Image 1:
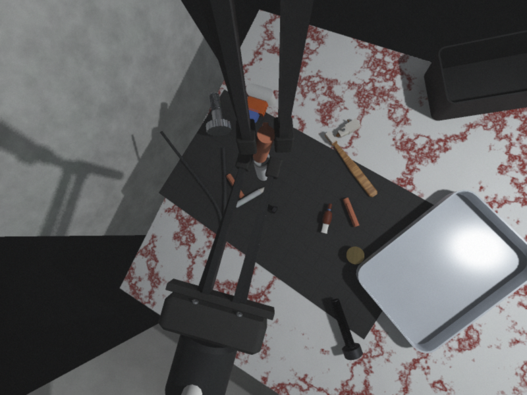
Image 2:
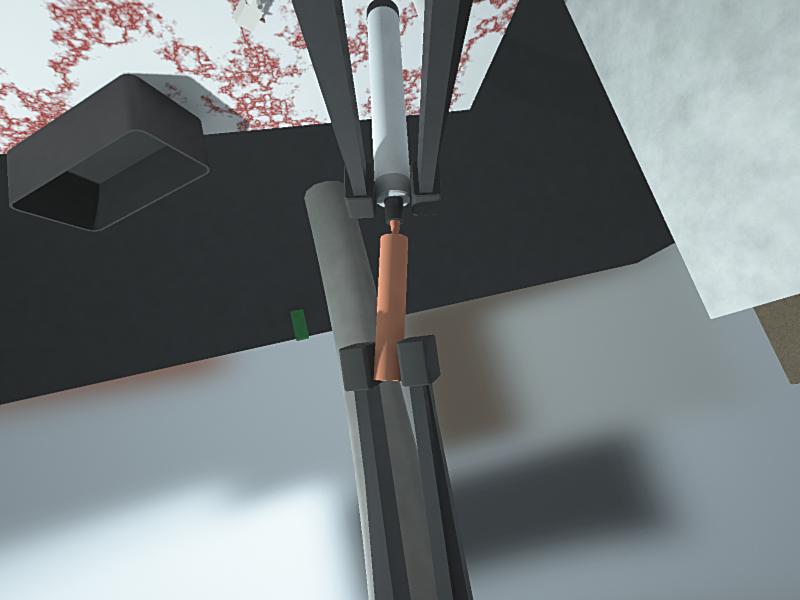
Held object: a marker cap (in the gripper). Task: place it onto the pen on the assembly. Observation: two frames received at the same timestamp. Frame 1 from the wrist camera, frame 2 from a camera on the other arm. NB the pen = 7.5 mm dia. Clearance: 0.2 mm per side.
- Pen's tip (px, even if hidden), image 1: x=260, y=153
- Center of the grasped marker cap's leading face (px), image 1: x=259, y=156
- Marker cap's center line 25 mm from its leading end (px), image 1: x=262, y=147
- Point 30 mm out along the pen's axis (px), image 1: x=258, y=142
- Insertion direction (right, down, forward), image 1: [0.00, 0.07, 1.00]
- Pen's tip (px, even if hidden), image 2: x=395, y=236
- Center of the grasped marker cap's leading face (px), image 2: x=394, y=237
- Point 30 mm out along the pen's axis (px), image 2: x=400, y=313
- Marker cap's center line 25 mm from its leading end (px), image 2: x=391, y=303
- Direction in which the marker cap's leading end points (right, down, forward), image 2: [0.03, -0.98, 0.21]
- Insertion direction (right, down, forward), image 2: [-0.06, -0.97, 0.25]
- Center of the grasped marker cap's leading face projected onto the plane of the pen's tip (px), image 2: x=394, y=233
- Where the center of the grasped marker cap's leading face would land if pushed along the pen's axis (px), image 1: x=259, y=156

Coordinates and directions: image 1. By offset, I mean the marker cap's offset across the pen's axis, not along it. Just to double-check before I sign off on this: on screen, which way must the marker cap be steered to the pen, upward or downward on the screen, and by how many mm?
Upward, 2.7 mm

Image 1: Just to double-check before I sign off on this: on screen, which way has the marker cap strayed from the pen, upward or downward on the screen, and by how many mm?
Downward, 2.7 mm

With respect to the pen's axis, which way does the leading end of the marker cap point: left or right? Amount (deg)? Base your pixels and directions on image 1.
5.9° left

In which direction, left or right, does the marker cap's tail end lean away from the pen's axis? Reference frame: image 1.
Right

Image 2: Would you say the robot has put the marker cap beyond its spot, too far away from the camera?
No

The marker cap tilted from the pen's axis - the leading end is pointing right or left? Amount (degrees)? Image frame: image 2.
5.5° right

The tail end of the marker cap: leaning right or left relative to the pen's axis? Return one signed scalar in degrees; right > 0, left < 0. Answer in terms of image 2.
-5.5
